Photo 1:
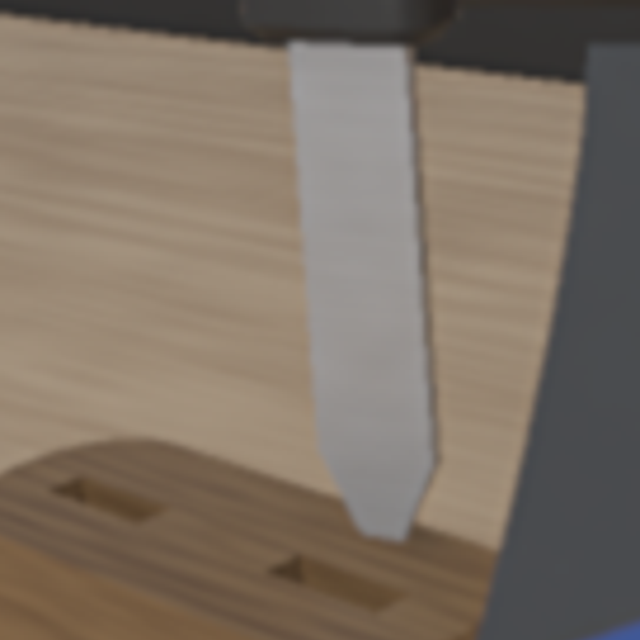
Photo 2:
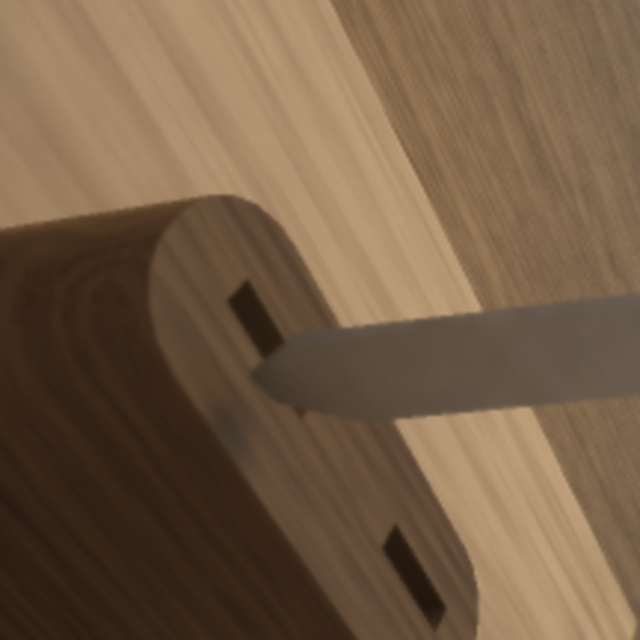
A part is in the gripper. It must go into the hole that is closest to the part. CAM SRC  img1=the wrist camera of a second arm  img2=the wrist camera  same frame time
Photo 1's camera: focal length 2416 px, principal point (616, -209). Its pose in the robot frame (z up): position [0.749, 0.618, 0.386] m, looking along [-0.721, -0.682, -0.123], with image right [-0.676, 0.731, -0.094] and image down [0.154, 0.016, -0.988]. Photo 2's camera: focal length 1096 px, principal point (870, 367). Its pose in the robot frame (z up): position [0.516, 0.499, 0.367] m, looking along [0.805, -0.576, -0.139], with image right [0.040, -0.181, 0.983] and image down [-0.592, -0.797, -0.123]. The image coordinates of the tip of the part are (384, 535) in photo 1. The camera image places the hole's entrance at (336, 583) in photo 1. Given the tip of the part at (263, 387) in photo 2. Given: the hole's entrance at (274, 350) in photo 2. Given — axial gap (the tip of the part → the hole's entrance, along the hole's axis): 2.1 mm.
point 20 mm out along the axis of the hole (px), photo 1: (313, 380)
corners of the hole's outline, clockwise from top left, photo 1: (264, 572), (300, 554), (412, 594), (375, 614)
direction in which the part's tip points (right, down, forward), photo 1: [0.06, 0.99, 0.09]
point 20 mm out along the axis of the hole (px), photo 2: (442, 327)
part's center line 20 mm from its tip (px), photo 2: (435, 368)
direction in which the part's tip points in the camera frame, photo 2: [-0.98, 0.10, 0.18]
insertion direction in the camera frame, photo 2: [-0.98, 0.12, 0.14]
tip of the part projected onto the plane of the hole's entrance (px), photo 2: (246, 389)
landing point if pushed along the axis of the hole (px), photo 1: (386, 555)
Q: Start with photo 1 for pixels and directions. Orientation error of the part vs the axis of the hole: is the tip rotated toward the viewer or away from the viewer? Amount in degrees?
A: 1° toward
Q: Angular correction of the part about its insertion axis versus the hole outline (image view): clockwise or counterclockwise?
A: clockwise
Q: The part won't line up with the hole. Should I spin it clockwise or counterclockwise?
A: Spin it 15° clockwise.
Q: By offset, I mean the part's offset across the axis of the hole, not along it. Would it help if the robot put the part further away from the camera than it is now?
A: No
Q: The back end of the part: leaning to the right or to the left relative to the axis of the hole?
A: right
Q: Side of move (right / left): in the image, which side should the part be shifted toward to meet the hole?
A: Left
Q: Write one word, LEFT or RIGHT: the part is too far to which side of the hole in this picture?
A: RIGHT
